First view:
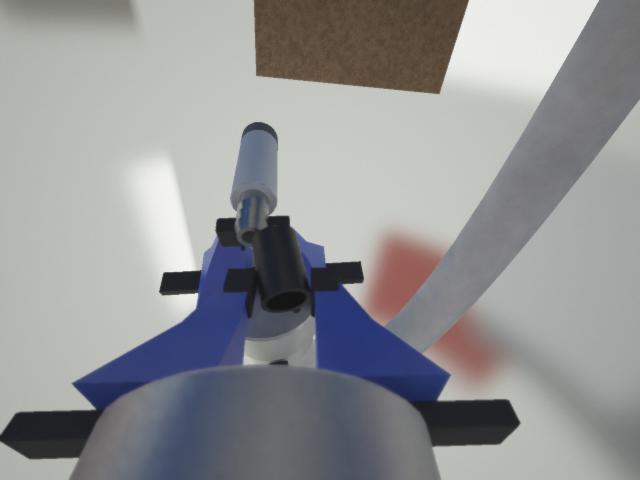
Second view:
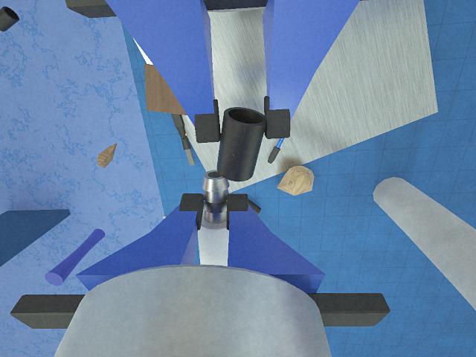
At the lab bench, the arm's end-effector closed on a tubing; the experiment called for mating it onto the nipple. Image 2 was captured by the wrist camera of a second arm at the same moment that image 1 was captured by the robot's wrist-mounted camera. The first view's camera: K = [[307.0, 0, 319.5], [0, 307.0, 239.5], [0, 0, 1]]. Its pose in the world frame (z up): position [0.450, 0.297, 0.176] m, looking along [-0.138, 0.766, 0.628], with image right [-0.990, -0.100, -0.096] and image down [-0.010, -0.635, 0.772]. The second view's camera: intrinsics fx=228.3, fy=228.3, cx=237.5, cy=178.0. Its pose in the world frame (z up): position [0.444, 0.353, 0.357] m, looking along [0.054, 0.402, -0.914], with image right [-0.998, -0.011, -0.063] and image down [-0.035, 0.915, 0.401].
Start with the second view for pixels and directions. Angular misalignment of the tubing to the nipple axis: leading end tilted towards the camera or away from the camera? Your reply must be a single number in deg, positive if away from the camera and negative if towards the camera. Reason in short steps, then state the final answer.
Leading end at (235, 170)
20 mm back along its center line: (242, 132)
If it were straight, that would be at (235, 129)
The difference has a component of 2.5 px towards the camera
At about 0.64 px/mm, that's 2.5 / 0.64 = 3.9 mm
Its back end leans asin(3.9 / 20) = 11° that way, so its leading end points away from the camera
Final answer: 11
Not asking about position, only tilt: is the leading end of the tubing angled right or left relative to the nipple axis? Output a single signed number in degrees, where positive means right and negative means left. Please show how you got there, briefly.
Leading end at (235, 170)
20 mm back along its center line: (242, 132)
If it were straight, that would be at (235, 129)
The difference has a component of 6.4 px right
At about 2.29 px/mm, that's 6.4 / 2.29 = 2.8 mm
Its back end leans asin(2.8 / 20) = 8° that way, so its leading end points left
Final answer: -8
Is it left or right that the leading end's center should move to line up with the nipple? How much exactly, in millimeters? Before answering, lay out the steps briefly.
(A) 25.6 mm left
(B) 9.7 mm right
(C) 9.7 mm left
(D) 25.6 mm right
Leading end at (235, 170), nipple at (215, 174)
Gap along the axis ≈ 2.2 mm
Pushed straight on, it lands at (235, 174)
Its miss has a component of 20.0 px right
Scale that way ≈ 2.06 px/mm
Offset = 20.0 / 2.06 = 9.7 mm
Final answer: C
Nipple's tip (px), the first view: (250, 237)
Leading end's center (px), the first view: (274, 239)
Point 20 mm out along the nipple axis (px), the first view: (246, 275)
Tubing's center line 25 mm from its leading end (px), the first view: (285, 294)
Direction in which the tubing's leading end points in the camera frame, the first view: [-0.24, -0.79, 0.57]
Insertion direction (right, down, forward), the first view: [-0.10, -0.68, 0.73]
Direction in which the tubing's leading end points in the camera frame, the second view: [-0.16, 0.78, 0.61]
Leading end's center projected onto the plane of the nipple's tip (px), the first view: (274, 235)
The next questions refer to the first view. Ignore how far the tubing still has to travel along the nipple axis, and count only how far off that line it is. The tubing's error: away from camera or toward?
Toward the camera.
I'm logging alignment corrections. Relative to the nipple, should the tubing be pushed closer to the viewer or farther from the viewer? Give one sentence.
It should be pushed farther from the viewer.
